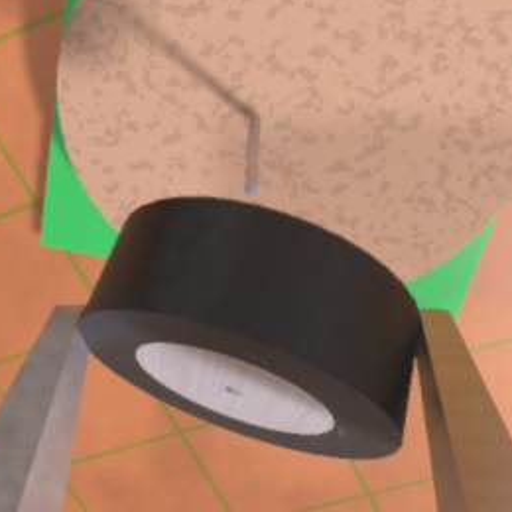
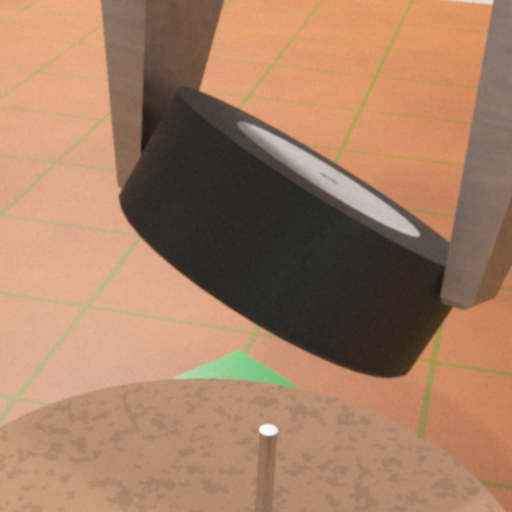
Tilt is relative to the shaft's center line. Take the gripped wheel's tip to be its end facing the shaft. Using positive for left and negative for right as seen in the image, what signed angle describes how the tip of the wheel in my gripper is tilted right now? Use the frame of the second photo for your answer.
28°
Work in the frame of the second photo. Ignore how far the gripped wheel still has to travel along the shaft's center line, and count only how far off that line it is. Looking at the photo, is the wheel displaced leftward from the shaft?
Yes
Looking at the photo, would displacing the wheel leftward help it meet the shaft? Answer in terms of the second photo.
No
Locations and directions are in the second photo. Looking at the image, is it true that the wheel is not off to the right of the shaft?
Yes
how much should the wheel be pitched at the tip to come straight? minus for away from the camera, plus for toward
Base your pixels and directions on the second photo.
-14°
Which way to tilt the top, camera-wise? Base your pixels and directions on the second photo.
Toward the camera.
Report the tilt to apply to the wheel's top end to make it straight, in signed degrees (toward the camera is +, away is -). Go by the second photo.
+14°
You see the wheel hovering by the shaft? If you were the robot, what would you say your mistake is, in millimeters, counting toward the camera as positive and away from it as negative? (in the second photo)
-2.7 mm
